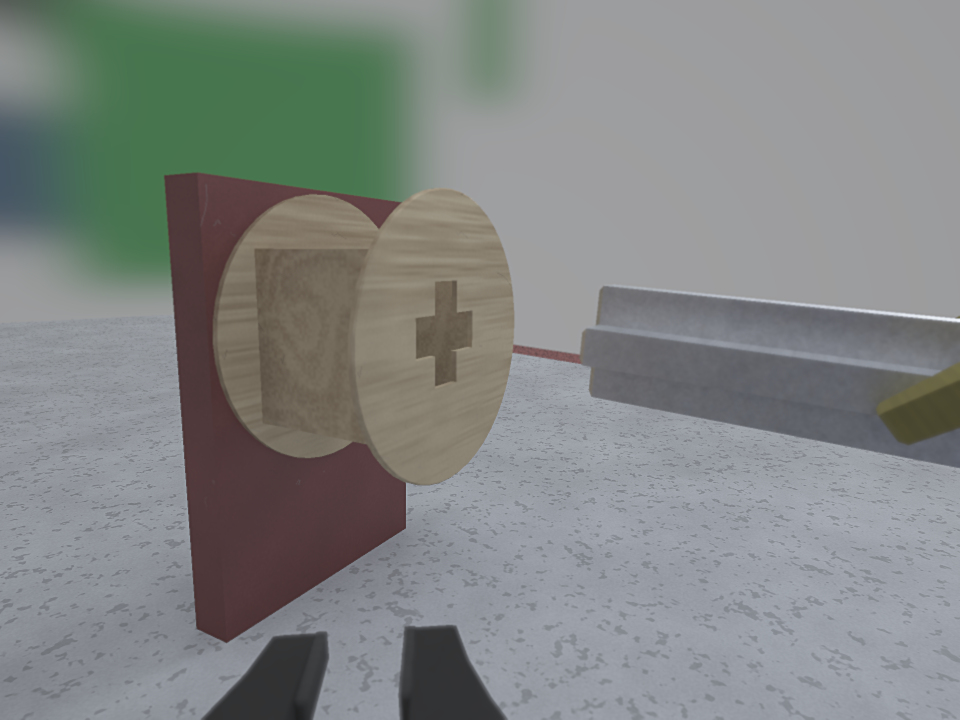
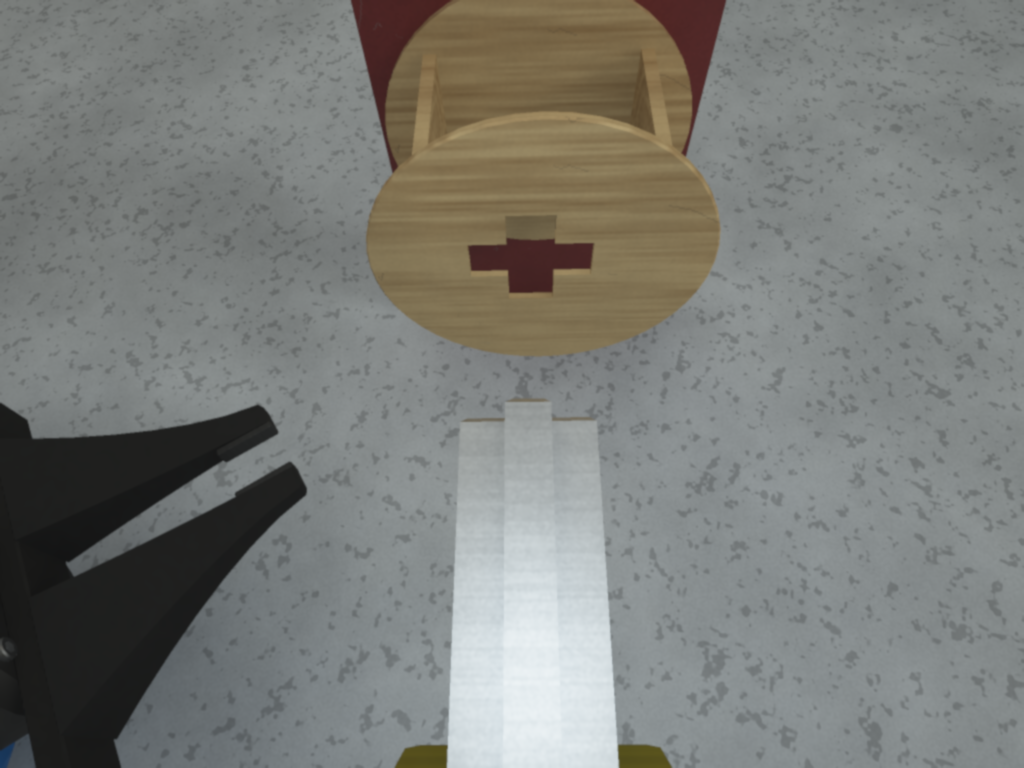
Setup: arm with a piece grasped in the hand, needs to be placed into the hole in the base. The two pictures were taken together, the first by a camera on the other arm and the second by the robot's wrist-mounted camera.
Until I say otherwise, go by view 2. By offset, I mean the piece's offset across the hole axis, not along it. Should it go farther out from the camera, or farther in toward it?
Farther out from the camera, 2 mm.
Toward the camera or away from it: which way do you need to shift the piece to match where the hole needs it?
Away
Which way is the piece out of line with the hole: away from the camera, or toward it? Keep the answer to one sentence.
It is out of line toward the camera.
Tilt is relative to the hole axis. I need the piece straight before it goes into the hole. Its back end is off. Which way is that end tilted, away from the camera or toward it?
Away from the camera.
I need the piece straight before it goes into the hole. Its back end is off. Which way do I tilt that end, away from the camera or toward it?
Toward the camera.
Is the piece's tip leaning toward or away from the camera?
It's leaning toward the camera.
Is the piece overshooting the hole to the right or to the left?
left
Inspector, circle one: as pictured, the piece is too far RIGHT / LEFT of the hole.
Left
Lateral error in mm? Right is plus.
-1 mm
